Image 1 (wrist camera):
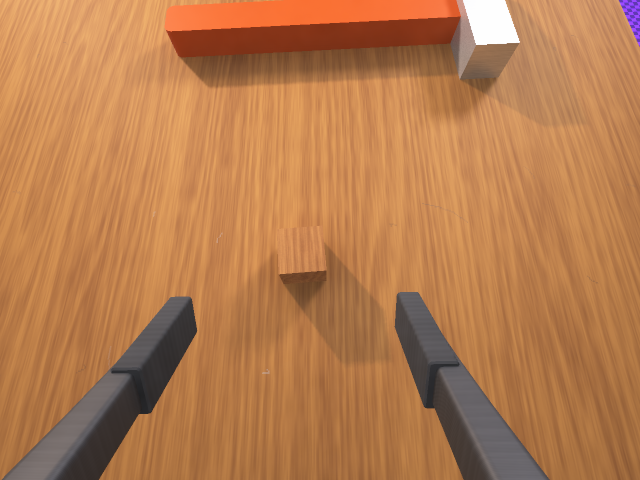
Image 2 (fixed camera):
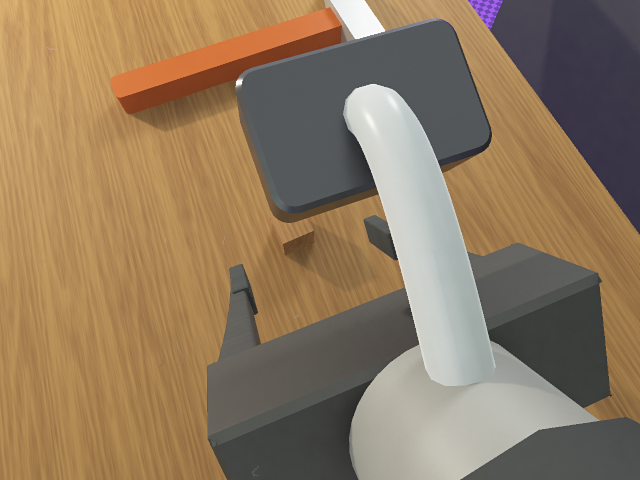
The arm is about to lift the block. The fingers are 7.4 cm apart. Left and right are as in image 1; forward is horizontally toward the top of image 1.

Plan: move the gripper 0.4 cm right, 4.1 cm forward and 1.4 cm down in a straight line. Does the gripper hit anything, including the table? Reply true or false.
false
